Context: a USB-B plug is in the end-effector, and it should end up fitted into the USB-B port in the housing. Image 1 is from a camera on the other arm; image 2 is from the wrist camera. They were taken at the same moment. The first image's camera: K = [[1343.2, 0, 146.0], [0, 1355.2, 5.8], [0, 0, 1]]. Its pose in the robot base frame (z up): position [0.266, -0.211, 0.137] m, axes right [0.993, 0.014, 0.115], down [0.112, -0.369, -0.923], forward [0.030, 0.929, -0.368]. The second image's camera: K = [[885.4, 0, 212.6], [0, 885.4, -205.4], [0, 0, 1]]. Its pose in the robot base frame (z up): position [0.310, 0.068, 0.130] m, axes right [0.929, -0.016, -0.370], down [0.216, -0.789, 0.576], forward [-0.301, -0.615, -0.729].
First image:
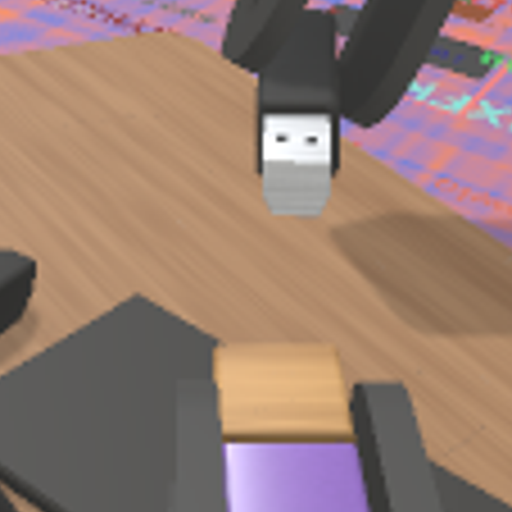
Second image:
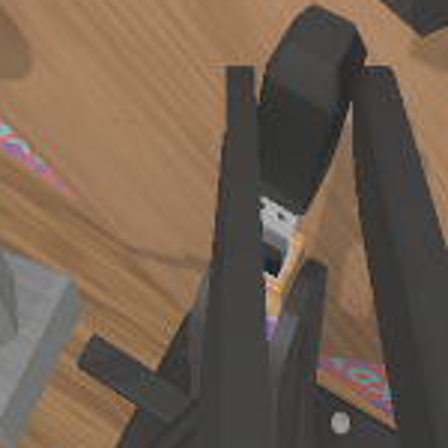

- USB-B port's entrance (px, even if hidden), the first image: (274, 391)
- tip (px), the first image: (295, 189)
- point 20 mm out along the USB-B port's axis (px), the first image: (261, 277)
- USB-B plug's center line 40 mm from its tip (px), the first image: (299, 52)
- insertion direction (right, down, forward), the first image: [-0.01, 0.37, -0.93]
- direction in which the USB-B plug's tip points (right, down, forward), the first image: [-0.12, 0.37, -0.92]
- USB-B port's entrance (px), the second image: (265, 246)
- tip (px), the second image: (277, 207)
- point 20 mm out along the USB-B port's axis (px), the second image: (267, 192)
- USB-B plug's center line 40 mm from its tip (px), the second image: (314, 70)
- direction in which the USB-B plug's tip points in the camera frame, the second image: [-0.07, 0.75, 0.65]
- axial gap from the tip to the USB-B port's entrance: 29 mm
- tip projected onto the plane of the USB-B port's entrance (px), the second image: (273, 288)
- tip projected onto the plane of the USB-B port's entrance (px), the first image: (322, 341)

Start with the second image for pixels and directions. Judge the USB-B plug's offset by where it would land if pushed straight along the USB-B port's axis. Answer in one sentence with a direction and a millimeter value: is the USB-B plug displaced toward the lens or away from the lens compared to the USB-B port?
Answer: It is displaced 7 mm toward the lens.

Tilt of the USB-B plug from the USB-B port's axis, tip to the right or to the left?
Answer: left

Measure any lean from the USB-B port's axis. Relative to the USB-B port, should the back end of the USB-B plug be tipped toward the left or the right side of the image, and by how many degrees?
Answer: Toward the left side, 5 degrees

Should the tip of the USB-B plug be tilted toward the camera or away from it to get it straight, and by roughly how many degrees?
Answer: Toward the camera, 2°

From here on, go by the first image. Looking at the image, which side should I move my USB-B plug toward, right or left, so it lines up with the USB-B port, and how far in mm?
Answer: Left, 5 mm

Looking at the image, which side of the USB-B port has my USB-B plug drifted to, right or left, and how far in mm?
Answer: Right, 5 mm

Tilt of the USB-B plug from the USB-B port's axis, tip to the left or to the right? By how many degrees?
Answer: left, 6 degrees
